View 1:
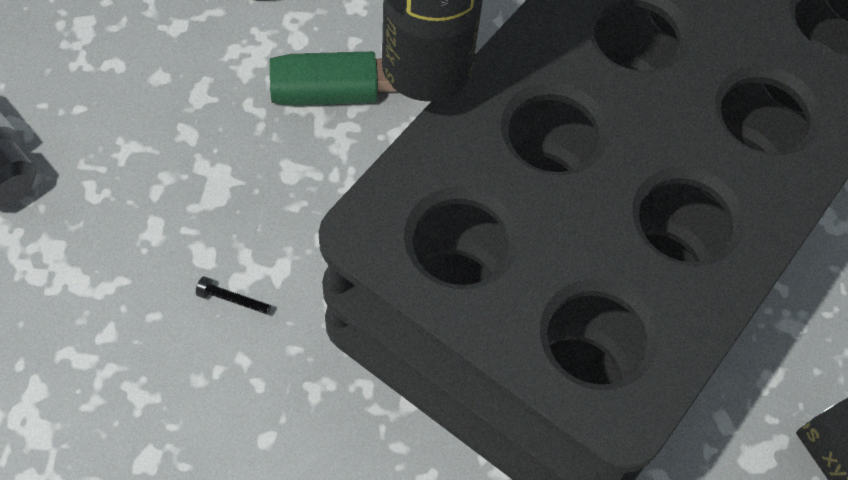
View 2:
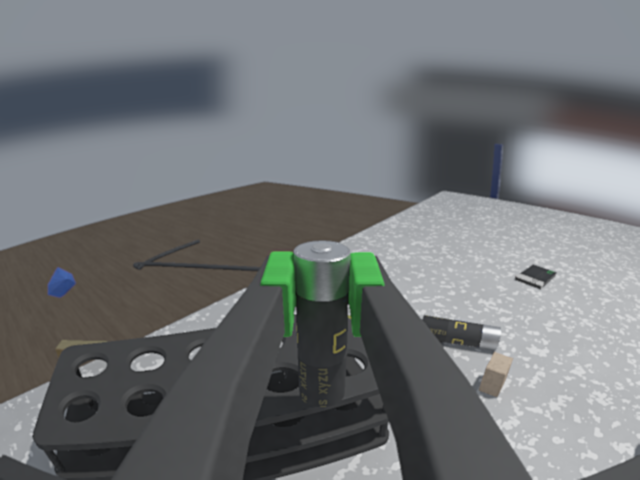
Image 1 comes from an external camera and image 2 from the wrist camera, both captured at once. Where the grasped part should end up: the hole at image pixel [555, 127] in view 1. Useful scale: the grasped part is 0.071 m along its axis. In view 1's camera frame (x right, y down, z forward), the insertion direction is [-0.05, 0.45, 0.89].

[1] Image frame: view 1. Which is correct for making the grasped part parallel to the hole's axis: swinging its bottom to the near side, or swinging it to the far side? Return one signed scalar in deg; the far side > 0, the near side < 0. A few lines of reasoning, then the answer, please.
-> Bottom at (427, 64)
20 mm back along its center line: (431, 9)
If it were straight, that would be at (431, 9)
The difference has a component of 0.0 px to the far side
At about 3.74 px/mm, that's 0.0 / 3.74 = 0.0 mm
Its upper end leans asin(0.0 / 20) = 0° that way
Final answer: 0

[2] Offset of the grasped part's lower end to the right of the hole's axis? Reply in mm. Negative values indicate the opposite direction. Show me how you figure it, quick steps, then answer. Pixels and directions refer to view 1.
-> Bottom at (427, 64), hole at (555, 127)
Gap along the axis ≈ 11.3 mm
Pushed straight in, it lands at (424, 92)
Its miss has a component of 134.6 px left
Scale that way ≈ 4.2 px/mm
Offset = 134.6 / 4.2 = 32.0 mm
Final answer: -32.0

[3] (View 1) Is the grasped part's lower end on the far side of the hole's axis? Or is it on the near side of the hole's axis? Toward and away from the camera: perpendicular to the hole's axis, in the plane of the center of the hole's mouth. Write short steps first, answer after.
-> View 1: bottom at (427, 64), hole at (555, 127)
View 2: bottom at (322, 392), hole at (281, 376)
Let g be the gap along the axis, d the offset away from view 1's camera, and s the offset to the right in view 1
s ≈ -32.0 mm
In view 1 it looks 6.4 mm out along the axis: 0.55 g + 0.83 d + 0.09 s = 6.4
In view 2 it looks -8.7 mm out along the axis: 0.76 g - 0.42 d + 0.49 s = -8.7
Solving: g = 11.2 mm, d = 3.7 mm
Final answer: Far side

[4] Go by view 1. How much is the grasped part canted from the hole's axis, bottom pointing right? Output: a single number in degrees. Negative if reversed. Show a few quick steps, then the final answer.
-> Bottom at (427, 64)
20 mm back along its center line: (431, 9)
If it were straight, that would be at (431, 9)
The difference has a component of 0.0 px right
At about 4.65 px/mm, that's 0.0 / 4.65 = 0.0 mm
Its upper end leans asin(0.0 / 20) = 0° that way
Final answer: 0
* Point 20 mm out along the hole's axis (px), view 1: (568, 79)
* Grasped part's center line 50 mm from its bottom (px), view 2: (322, 297)
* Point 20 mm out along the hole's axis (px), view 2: (279, 346)
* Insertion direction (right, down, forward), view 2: [0.00, 0.95, 0.32]
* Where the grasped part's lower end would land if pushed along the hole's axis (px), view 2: (322, 408)

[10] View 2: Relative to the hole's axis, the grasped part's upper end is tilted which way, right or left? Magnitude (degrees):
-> 0°

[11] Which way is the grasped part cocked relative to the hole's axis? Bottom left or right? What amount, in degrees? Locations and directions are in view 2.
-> 0°
